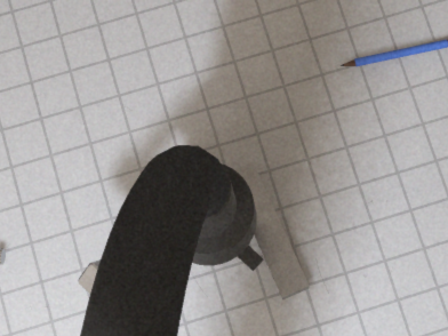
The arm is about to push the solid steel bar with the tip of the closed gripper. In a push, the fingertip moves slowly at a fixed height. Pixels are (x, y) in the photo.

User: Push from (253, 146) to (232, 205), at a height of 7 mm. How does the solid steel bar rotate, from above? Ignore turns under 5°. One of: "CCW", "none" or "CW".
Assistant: CCW
